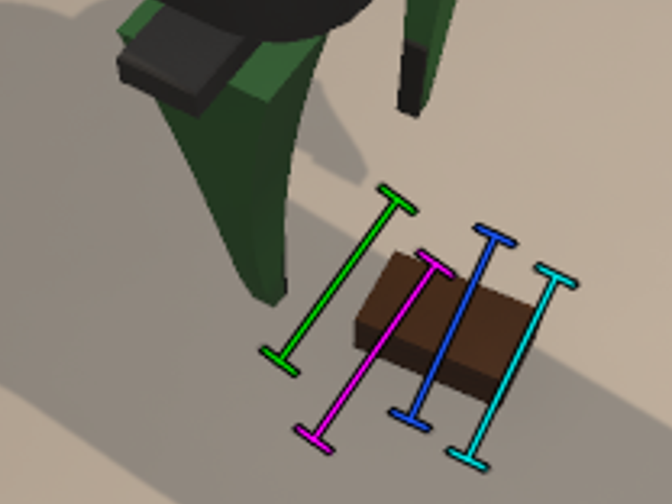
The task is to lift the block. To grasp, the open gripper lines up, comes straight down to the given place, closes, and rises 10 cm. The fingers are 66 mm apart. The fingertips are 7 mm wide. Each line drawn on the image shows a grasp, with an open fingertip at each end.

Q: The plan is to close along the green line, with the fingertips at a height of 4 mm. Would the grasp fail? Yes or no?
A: Yes
